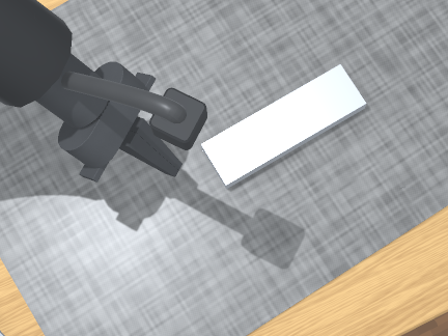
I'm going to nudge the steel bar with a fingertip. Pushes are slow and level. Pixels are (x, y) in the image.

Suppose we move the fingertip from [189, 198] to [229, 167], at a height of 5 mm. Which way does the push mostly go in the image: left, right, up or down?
right

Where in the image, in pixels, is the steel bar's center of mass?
[283, 126]

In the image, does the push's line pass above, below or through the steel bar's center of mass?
Through it

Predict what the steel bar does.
It slides along with almost no turn.
